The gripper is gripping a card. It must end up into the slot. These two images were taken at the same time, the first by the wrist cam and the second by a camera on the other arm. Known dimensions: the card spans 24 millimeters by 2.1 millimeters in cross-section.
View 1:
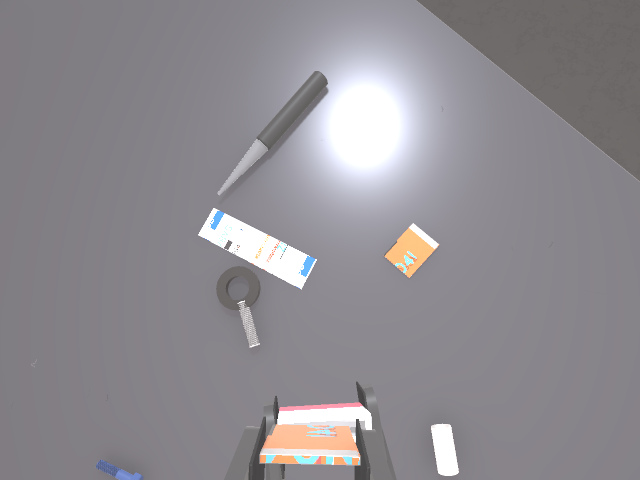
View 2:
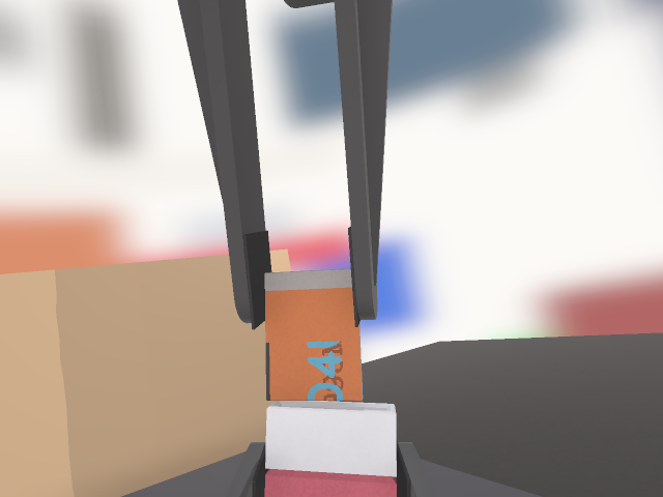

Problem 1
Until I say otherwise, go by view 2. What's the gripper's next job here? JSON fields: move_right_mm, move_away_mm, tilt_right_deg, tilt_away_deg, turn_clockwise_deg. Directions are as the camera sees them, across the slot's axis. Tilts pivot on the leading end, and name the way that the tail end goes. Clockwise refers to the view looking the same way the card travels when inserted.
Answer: {"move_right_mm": 4.5, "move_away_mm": -1.7, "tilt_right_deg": 3, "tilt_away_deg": -1, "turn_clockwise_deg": -4}
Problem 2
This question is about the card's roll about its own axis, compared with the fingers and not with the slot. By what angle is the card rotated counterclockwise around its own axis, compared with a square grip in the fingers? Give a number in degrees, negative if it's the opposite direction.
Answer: 0
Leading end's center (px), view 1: (310,428)
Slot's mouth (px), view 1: (325,431)
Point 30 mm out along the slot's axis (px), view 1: (335,460)
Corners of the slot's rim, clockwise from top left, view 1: (284,426), (365,421), (366,435), (284,441)
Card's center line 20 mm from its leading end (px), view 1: (310,445)
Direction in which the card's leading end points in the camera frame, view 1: [-0.02, 0.24, 0.97]
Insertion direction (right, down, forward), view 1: [-0.07, 0.23, 0.97]
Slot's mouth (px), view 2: (332,404)
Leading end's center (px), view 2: (314,400)
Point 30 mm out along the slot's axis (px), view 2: (334,281)
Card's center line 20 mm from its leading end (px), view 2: (311,317)
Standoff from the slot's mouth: 0.7 mm
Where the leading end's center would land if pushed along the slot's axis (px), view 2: (314,403)
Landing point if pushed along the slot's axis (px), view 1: (310,428)
